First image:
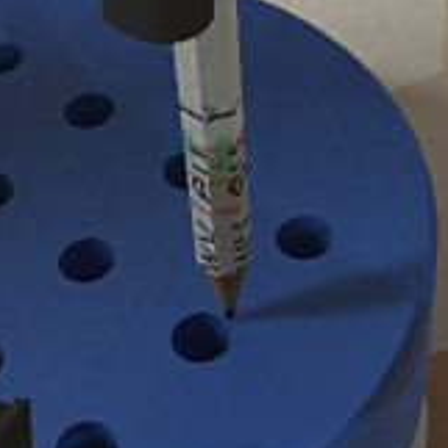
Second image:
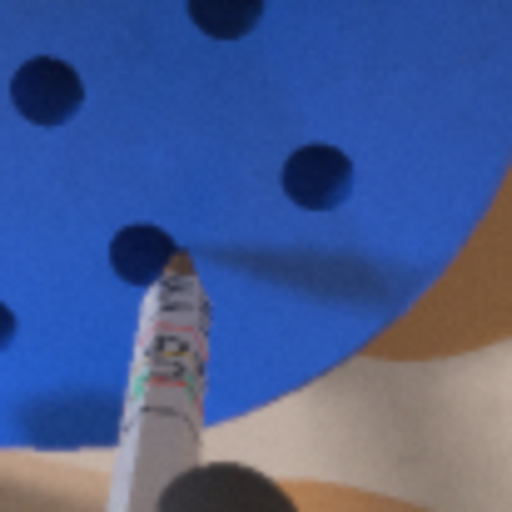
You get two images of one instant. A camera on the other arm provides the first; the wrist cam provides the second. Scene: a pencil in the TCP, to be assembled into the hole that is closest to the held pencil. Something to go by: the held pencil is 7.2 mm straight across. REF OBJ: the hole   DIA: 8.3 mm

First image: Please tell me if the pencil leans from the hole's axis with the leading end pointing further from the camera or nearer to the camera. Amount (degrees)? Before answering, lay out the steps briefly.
If it were straight, the pencil would be seen about 36° from end-on
It's seen about 39° from end-on
Its back end leans 39 - 36 = 3° further from the camera, so its leading end points nearer to the camera
Answer: Nearer, 3°
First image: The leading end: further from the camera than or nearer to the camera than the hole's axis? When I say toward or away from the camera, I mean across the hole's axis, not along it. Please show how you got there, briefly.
The first image: leading end at (230, 319), hole at (201, 337)
The second image: leading end at (183, 249), hole at (143, 255)
Let g be the gap along the axis, d the offset away from the first image's camera, and s the offset to the right in the first image
s ≈ 4.3 mm
In the first image it looks 1.8 mm out along the axis: 0.59 g + 0.81 d - 0.02 s = 1.8
In the second image it looks -1.8 mm out along the axis: 0.48 g - 0.88 d = -1.8
Solving: g = 0.2 mm, d = 2.2 mm
Answer: Further
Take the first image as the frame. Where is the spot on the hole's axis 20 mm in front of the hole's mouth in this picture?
(184, 243)
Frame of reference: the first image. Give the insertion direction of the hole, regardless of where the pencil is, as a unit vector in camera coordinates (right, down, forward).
[0.03, 0.62, 0.78]
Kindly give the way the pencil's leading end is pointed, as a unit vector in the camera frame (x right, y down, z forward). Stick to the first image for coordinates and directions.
[0.01, 0.66, 0.75]
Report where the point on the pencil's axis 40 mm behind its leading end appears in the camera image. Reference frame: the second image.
(159, 445)
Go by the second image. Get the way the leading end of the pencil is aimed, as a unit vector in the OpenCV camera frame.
[0.10, -0.38, 0.92]
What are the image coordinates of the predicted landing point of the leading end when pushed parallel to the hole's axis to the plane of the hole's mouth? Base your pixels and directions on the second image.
(184, 248)
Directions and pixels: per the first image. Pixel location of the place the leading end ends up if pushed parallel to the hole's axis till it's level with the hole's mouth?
(230, 320)
